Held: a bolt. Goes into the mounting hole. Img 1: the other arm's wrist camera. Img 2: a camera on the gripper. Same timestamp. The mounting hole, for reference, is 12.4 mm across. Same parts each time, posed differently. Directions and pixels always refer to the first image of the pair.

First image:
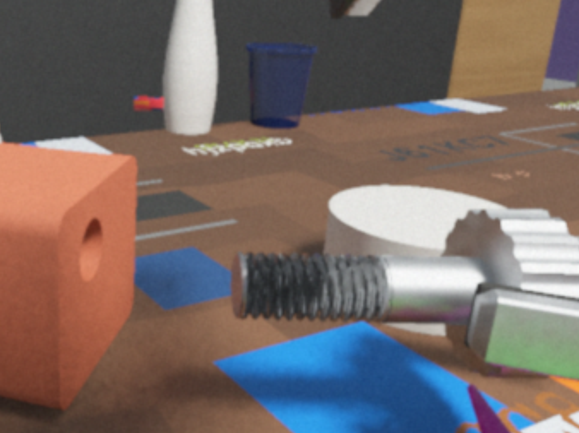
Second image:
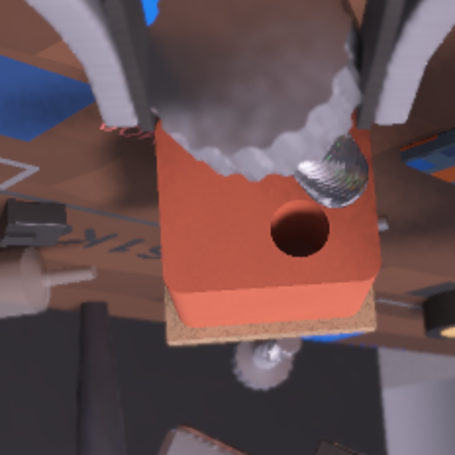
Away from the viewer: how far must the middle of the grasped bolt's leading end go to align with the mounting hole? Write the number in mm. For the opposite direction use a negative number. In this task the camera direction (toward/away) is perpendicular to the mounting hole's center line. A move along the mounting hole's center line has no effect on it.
4.9

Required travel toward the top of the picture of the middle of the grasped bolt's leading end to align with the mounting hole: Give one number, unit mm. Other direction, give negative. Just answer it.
2.5

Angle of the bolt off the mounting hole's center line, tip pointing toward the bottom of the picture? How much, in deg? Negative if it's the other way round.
7
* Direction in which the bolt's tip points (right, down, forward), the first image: [-1.00, -0.02, 0.01]

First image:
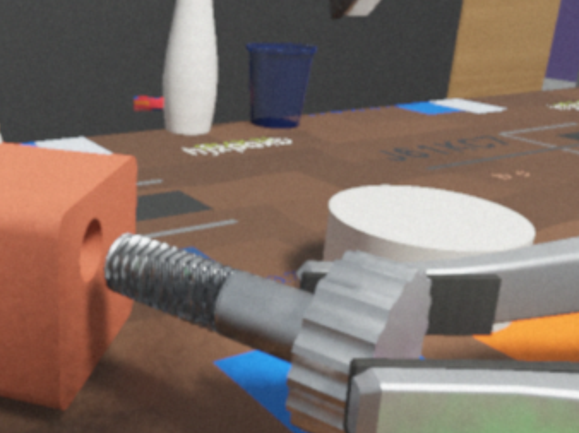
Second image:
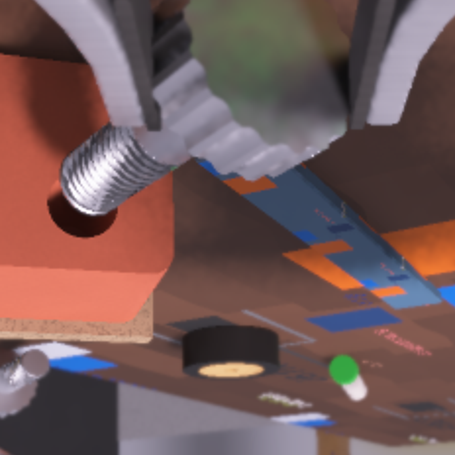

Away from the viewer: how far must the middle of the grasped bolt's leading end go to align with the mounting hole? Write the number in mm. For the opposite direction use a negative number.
-0.4

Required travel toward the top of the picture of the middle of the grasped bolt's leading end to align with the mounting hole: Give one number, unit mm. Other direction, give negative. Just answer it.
1.5

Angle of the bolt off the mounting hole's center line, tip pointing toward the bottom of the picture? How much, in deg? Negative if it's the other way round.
-9
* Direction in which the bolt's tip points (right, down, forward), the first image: [-0.76, -0.23, 0.60]

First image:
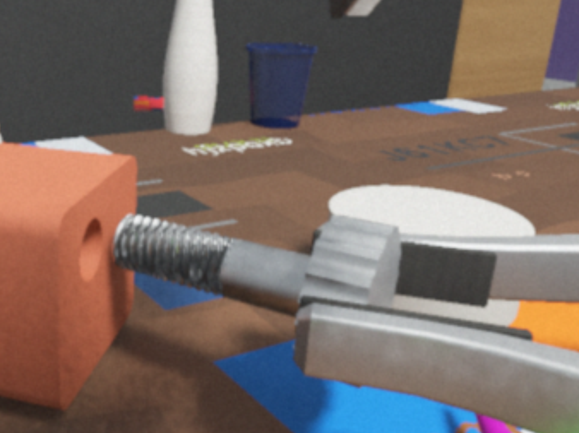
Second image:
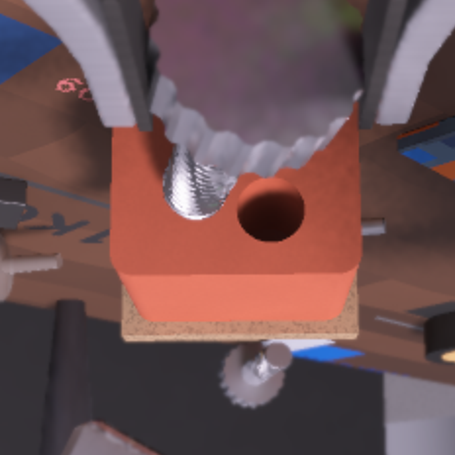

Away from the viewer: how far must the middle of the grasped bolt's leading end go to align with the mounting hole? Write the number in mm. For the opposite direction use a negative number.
-13.9

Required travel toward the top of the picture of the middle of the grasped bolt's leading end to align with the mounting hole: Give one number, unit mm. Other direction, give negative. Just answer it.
-2.7

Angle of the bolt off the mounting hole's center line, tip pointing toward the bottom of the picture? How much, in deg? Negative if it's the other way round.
-6
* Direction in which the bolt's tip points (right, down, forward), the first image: [-0.84, -0.19, 0.51]
